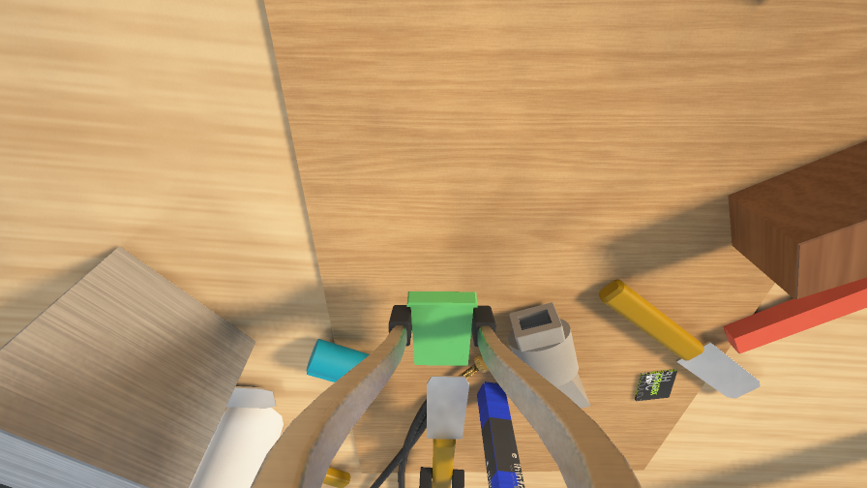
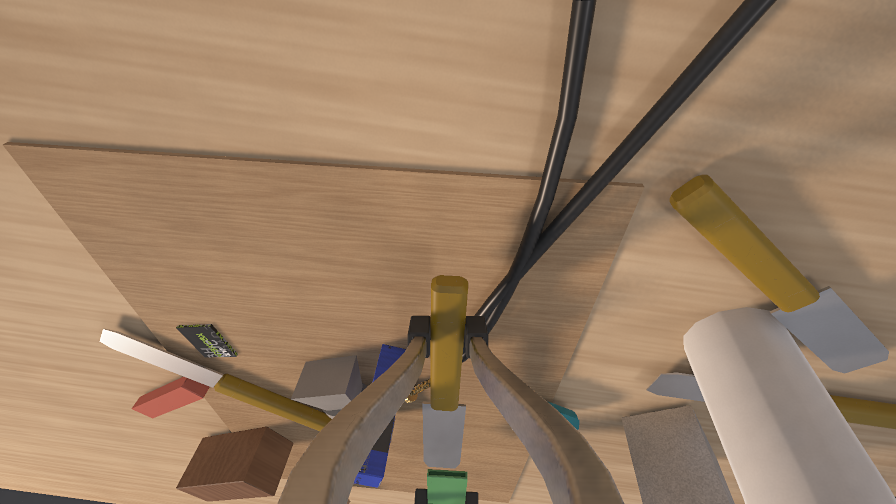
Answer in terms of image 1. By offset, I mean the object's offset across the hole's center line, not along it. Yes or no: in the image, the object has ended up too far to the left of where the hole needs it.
No

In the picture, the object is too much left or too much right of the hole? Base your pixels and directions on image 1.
Too much right

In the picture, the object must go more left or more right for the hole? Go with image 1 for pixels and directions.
More left

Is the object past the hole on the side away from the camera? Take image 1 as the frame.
No

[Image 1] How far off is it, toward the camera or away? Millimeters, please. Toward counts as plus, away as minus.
+1 mm
